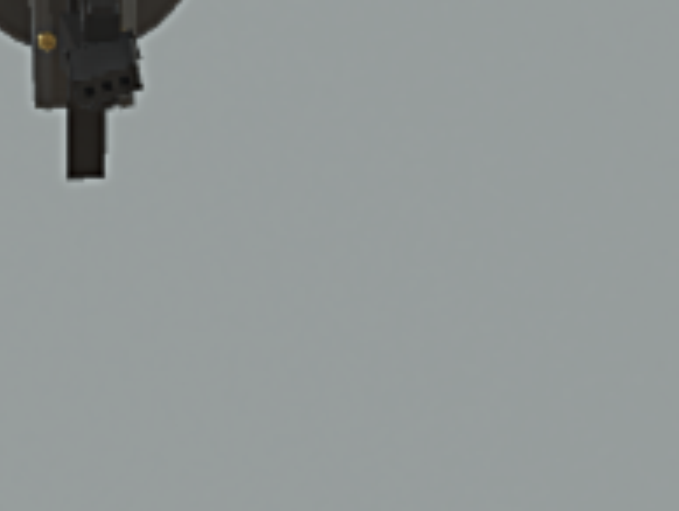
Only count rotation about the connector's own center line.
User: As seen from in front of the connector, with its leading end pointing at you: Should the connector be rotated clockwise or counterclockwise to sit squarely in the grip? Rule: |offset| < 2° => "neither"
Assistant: Clockwise
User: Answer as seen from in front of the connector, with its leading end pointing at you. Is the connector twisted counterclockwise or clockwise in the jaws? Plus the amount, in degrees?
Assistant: 17° counterclockwise
